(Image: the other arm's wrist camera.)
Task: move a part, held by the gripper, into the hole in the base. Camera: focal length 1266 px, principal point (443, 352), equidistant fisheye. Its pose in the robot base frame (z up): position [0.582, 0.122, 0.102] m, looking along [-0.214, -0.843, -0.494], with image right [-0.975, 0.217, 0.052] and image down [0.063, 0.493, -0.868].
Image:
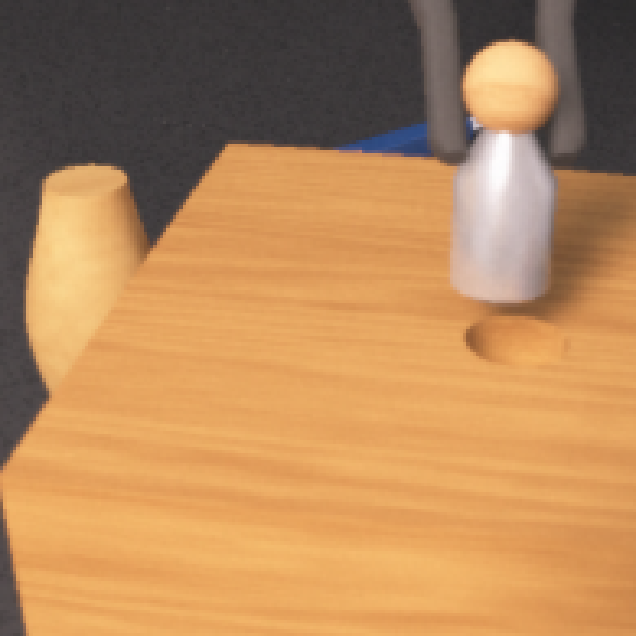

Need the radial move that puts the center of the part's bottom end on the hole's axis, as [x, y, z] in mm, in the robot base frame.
[-2.1, 2.2, 0.0]
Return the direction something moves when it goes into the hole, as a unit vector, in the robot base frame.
[0.00, 0.00, -1.00]
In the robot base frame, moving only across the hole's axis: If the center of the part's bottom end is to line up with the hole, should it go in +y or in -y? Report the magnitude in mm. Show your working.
Move right ≈ 2.7 mm, along [-0.95, 0.30, 0.00]
Move away from the camera ≈ -1.5 mm, along [-0.30, -0.95, 0.00]
y: 2.7 × 0.3 + -1.5 × -0.95 = 2.2 mm
Final answer: +y, 2.2 mm
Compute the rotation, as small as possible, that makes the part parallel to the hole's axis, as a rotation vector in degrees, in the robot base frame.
[-3, 0, 0]
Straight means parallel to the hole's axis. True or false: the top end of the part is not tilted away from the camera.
False
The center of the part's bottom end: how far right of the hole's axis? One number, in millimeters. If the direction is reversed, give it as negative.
-2.7
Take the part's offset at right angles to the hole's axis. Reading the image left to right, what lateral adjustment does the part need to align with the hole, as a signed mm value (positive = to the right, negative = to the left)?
+2.7 mm
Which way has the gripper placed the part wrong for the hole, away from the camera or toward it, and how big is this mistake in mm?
Away from the camera, 1.5 mm.
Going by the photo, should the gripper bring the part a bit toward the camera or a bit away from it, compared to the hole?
A bit toward the camera, 1.5 mm.
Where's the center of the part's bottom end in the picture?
(499, 285)
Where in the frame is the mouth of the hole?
(516, 340)
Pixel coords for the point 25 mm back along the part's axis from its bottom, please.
(511, 84)
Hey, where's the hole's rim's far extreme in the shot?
(518, 316)
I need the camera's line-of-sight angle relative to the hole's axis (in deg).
61°
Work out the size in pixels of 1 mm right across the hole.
8.1
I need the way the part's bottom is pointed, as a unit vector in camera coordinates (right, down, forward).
[-0.04, 0.90, 0.44]
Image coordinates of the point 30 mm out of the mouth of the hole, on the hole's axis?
(537, 108)
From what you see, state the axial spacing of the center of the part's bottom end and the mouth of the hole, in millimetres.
6.6 mm
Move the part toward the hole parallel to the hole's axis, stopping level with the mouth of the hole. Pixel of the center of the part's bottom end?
(495, 332)
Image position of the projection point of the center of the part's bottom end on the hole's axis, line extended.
(521, 292)
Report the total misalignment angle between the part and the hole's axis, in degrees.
3°
